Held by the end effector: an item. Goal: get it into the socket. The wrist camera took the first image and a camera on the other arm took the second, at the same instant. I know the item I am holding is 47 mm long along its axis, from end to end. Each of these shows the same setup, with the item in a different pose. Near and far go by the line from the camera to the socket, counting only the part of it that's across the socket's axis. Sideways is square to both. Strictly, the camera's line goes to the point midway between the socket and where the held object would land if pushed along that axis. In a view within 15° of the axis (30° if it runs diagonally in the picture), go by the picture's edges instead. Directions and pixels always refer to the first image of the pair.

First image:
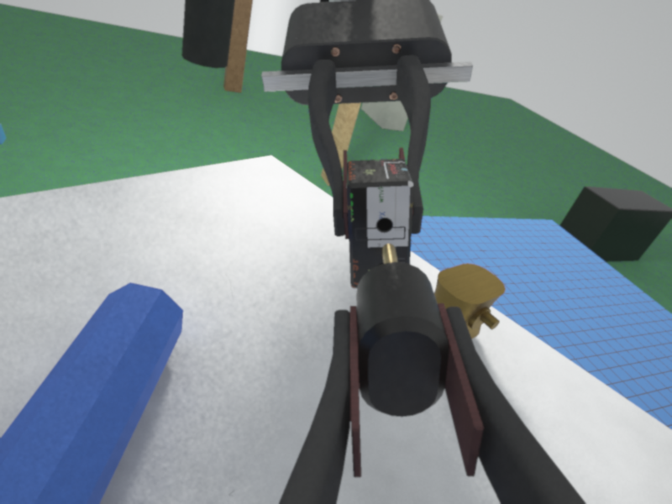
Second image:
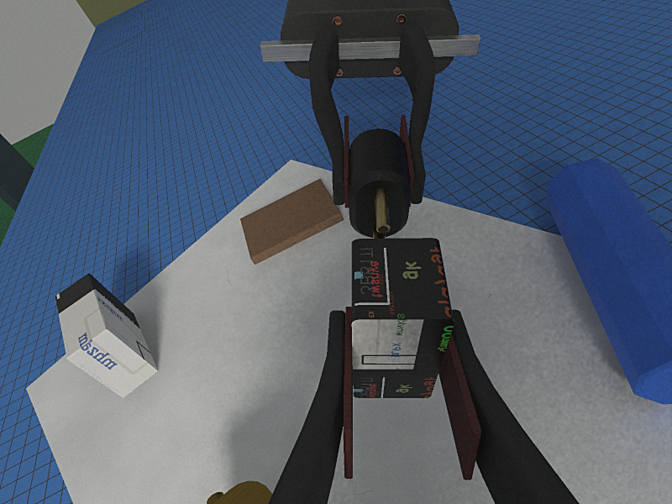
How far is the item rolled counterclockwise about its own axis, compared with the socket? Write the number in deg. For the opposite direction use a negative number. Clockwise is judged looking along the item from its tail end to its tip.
0.0

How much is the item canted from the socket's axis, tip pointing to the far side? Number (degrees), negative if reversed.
0.0
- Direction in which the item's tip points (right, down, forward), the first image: [0.02, -0.50, 0.87]

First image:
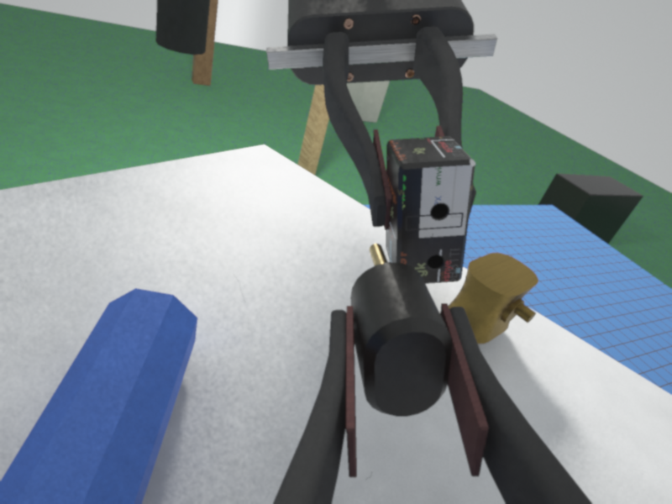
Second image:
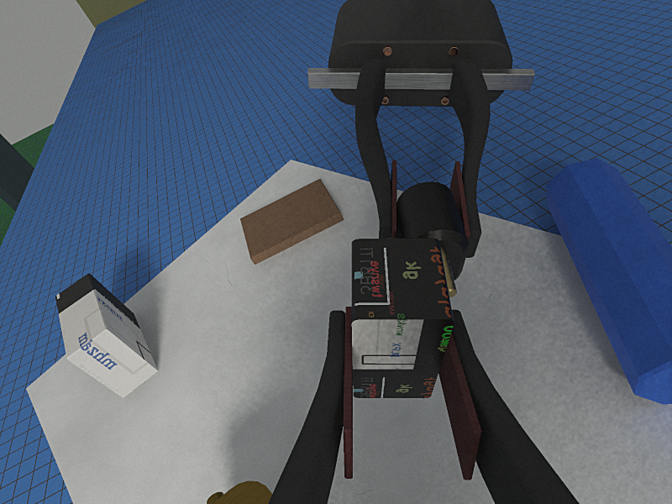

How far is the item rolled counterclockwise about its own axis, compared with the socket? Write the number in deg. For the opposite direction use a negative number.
0.0
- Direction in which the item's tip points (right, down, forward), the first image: [-0.10, -0.50, 0.86]

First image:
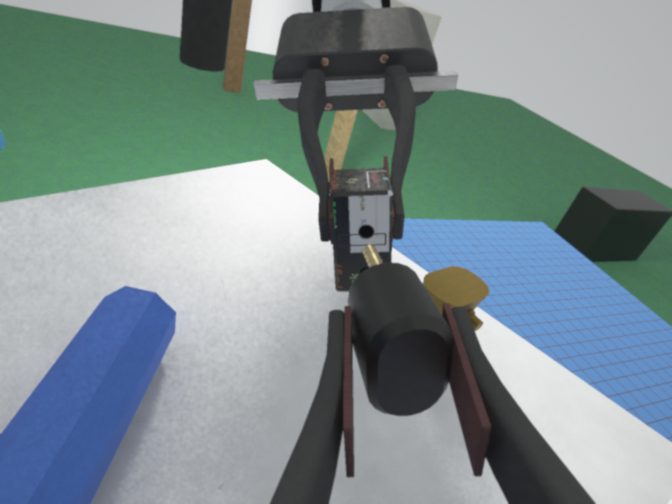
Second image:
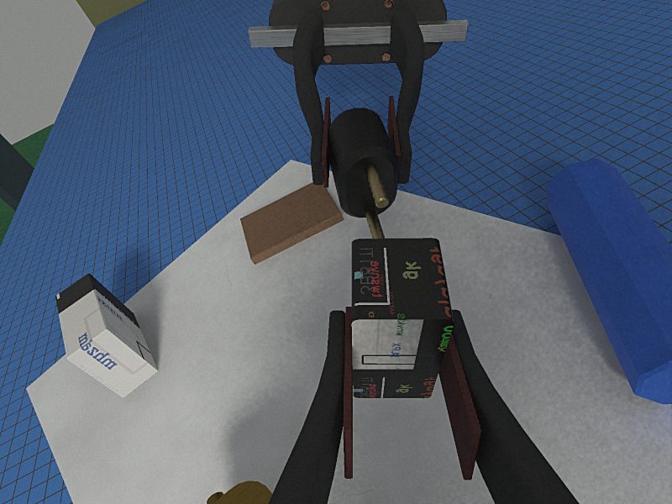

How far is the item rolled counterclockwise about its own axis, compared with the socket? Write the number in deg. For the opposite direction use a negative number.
0.0
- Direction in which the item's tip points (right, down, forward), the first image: [-0.16, -0.48, 0.86]

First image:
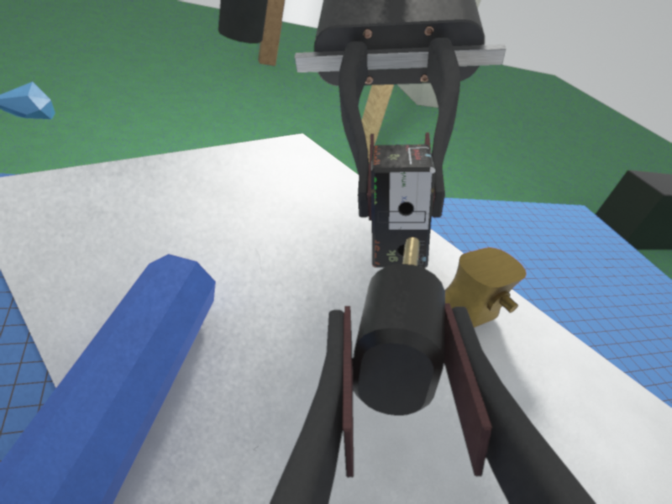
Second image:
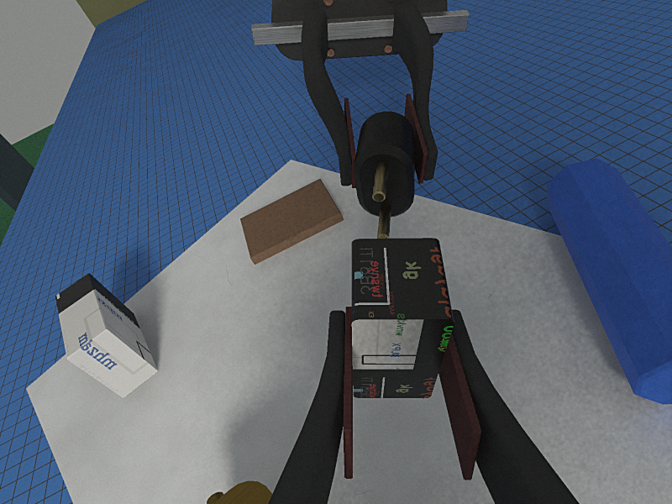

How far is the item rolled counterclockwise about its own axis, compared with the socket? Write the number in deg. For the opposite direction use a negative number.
-6.7

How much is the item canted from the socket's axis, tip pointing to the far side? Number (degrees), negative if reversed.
-3.5
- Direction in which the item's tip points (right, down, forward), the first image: [0.21, -0.59, 0.78]

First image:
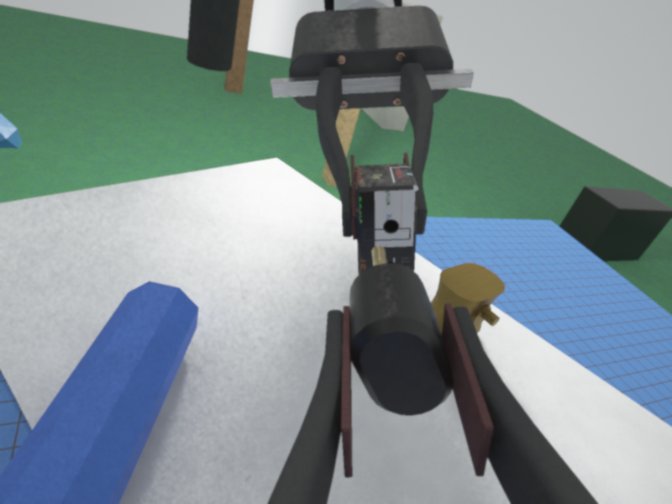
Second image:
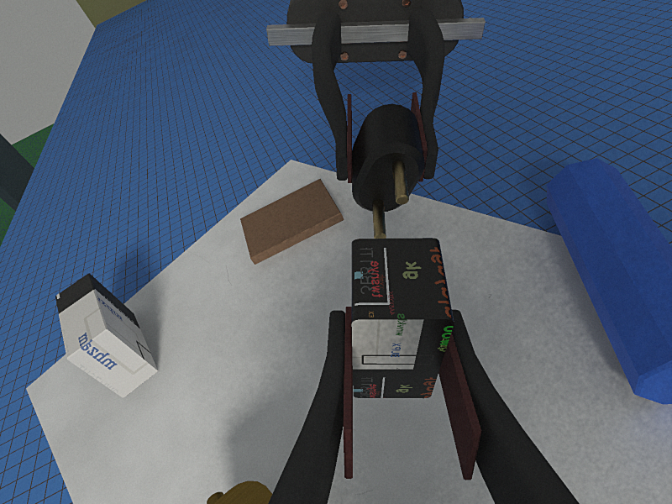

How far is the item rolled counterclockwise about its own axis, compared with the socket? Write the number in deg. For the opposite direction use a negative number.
20.0

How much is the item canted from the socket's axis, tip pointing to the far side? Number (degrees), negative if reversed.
0.4
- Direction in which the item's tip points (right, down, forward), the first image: [0.02, -0.49, 0.87]
